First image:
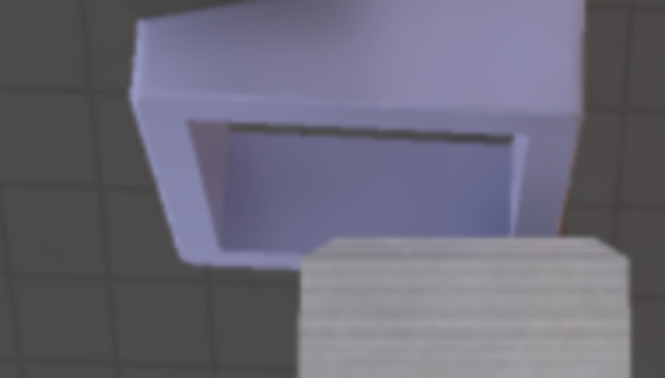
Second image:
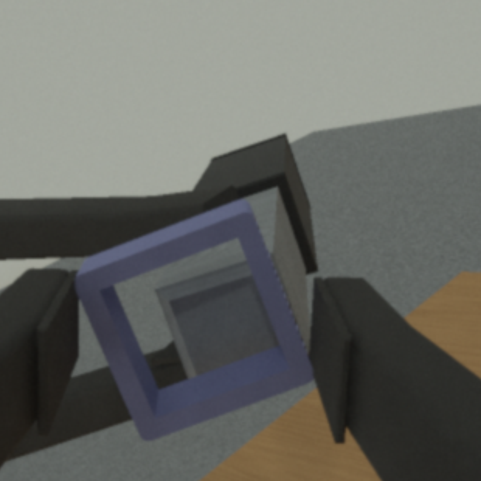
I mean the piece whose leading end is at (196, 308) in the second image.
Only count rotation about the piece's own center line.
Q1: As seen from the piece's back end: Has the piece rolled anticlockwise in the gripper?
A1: yes
